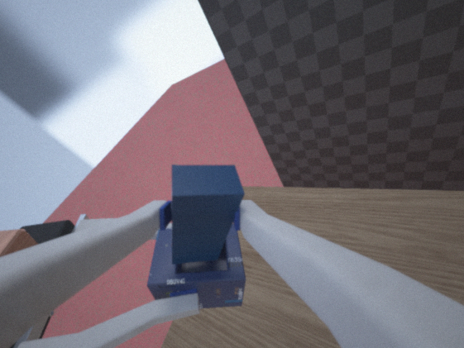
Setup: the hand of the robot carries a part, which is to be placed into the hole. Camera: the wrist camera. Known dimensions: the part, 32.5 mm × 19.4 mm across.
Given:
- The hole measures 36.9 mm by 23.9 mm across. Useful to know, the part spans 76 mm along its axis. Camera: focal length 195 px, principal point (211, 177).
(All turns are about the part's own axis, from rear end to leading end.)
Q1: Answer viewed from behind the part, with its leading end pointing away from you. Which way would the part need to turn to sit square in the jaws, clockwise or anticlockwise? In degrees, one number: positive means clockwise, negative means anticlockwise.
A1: 9

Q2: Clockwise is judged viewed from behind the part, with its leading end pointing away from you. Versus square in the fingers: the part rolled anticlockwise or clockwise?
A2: Anticlockwise

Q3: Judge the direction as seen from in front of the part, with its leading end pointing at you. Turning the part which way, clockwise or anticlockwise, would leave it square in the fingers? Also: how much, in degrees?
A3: Anticlockwise, 9 degrees

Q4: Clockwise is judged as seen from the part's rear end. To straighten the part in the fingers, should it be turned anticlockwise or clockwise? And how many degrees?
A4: Clockwise, 9 degrees
